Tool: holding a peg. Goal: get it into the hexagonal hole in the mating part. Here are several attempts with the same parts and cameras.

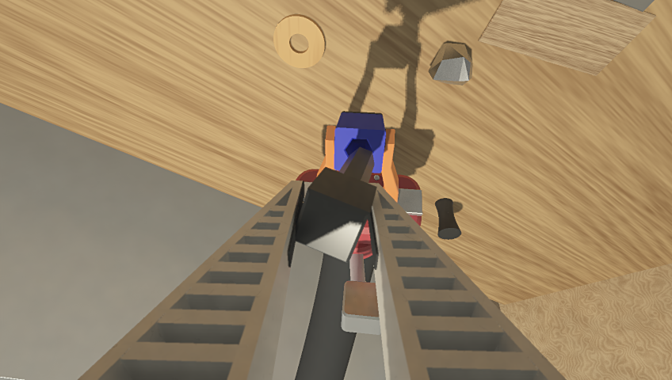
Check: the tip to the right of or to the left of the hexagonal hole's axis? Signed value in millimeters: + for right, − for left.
+2
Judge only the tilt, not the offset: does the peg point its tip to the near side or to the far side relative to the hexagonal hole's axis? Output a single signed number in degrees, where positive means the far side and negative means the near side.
+5
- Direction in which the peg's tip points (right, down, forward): [0.22, -0.38, 0.90]

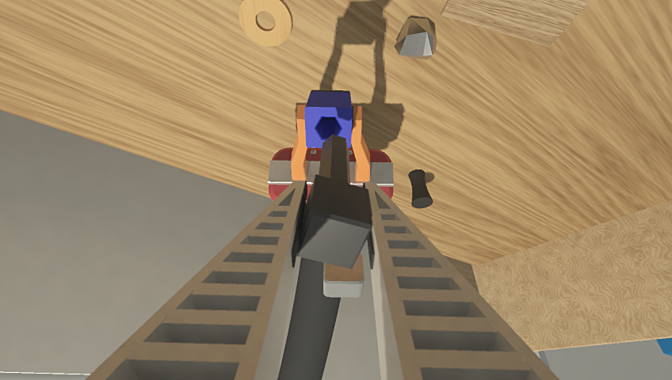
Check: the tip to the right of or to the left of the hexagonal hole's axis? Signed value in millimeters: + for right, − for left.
+4
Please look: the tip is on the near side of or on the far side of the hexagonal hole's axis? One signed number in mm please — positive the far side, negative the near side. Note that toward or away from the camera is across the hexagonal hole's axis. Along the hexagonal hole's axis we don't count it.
-1
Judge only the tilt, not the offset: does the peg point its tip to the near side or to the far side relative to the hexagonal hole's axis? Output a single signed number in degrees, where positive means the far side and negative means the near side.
0
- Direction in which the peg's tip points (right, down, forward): [0.01, -0.53, 0.85]

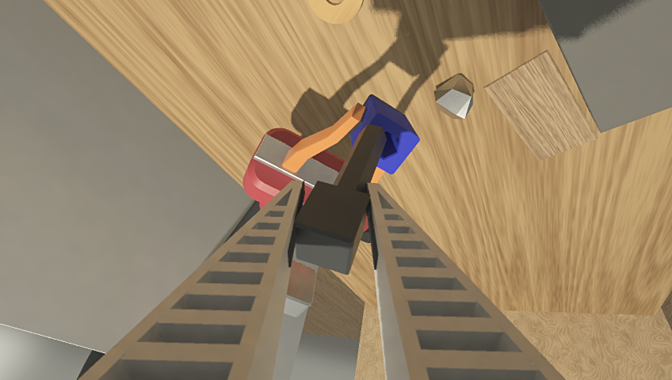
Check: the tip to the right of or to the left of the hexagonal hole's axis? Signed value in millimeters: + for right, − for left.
-4
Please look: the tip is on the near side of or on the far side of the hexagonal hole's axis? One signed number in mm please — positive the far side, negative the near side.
-9
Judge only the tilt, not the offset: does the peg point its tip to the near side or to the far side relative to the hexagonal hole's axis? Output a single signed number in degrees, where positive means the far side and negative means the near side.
-4
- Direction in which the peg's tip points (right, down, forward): [0.32, -0.64, 0.70]

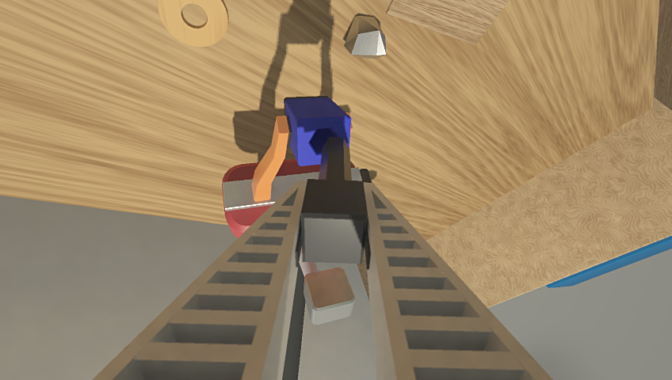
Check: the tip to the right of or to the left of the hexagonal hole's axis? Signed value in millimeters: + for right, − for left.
+5
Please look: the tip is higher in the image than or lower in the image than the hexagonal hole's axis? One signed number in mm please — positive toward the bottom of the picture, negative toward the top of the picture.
+3
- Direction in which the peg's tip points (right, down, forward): [0.01, -0.52, 0.86]
